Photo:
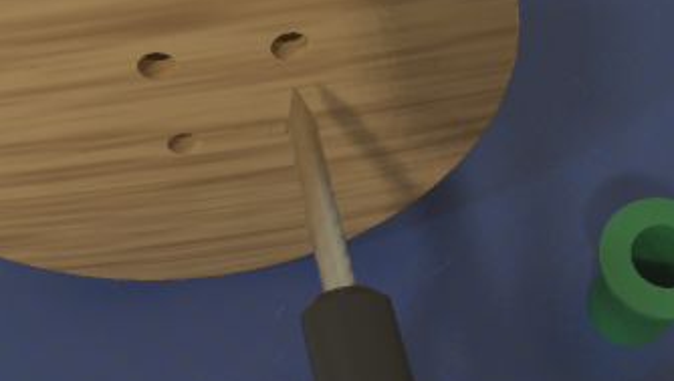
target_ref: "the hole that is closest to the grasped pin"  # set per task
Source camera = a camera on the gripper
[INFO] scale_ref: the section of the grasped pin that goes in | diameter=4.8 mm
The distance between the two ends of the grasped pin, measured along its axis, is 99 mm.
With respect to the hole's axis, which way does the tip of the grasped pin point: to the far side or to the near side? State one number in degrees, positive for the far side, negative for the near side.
-4
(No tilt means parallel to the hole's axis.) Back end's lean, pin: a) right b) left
a
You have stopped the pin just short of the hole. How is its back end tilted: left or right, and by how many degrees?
Right, 2°
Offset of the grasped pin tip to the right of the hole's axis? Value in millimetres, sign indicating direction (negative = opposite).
-0.5
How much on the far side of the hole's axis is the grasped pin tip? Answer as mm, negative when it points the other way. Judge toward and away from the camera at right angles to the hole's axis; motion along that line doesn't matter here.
0.0
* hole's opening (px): (290, 46)
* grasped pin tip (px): (294, 89)
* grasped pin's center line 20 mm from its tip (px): (317, 194)
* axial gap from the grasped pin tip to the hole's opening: 9.6 mm
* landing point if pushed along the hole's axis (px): (287, 47)
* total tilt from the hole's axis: 4°
